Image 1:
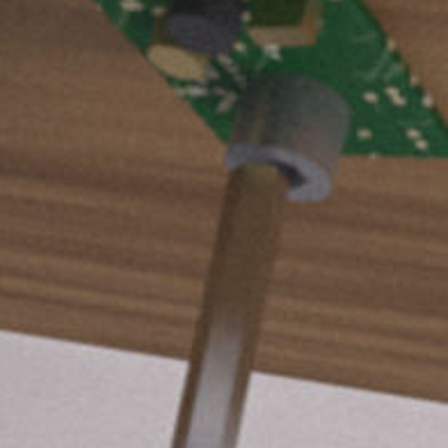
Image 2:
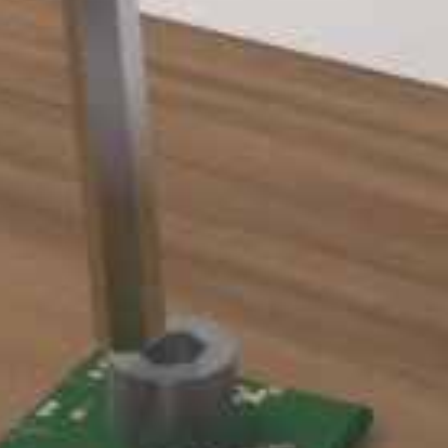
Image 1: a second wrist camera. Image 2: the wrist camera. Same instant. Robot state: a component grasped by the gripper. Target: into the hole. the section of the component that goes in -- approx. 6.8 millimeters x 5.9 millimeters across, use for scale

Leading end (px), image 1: (260, 174)
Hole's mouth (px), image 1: (277, 173)
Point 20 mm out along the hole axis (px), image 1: (231, 334)
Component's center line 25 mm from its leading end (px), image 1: (216, 385)
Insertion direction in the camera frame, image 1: [0.24, -0.95, 0.21]
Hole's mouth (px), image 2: (171, 348)
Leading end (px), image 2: (131, 340)
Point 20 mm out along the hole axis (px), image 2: (171, 159)
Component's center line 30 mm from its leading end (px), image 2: (103, 40)
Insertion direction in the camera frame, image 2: [-0.03, 0.95, 0.30]
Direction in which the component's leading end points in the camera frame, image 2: [0.05, 0.96, 0.27]
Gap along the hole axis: 3 mm
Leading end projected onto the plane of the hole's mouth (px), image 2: (131, 370)
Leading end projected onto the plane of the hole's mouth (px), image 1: (267, 148)

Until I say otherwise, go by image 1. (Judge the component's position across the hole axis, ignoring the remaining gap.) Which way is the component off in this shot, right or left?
It's off to the left.

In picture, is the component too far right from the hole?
No

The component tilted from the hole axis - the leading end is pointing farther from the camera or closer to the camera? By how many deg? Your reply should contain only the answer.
Farther, 2.7°

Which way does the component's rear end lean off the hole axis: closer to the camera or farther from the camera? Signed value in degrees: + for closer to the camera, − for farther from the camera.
2.7

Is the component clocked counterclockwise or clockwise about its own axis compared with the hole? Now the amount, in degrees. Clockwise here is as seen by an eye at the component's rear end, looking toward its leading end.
Clockwise, 3.0°

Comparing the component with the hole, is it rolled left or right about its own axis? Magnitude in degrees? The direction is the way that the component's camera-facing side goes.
Right, 3.0°

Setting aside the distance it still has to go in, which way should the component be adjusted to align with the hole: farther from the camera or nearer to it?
Farther

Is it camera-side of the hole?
Yes.

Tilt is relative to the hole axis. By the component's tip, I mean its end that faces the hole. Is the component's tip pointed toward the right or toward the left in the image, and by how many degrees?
Toward the left, 4.0°

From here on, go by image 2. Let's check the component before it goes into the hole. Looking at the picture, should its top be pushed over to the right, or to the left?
Right

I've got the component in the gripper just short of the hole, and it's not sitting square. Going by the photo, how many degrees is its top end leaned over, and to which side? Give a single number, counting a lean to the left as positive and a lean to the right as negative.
4.2°
